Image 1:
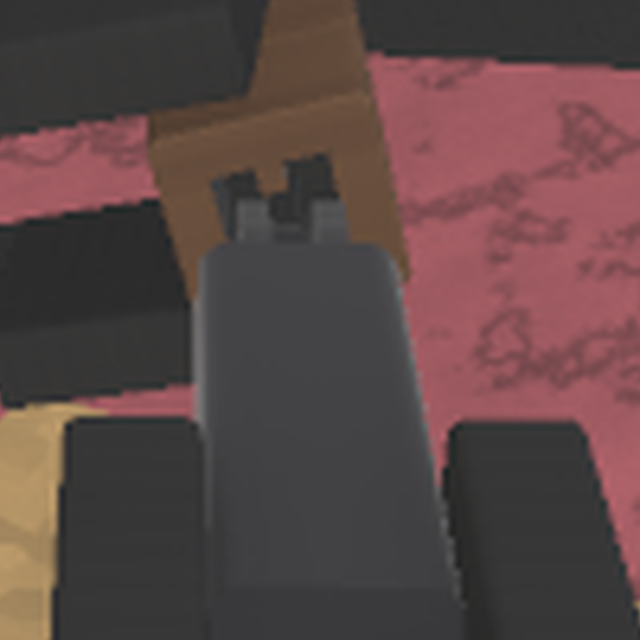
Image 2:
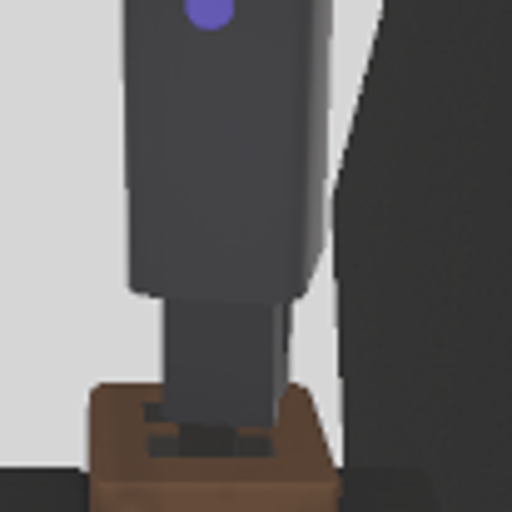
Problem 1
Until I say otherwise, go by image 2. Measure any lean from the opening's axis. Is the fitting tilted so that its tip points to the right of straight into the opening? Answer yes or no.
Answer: yes

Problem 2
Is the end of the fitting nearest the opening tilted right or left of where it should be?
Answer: right

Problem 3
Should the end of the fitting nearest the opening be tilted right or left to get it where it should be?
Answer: left

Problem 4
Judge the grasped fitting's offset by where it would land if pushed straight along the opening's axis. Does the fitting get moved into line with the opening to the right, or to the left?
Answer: left

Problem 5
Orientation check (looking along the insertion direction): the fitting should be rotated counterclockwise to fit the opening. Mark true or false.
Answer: True
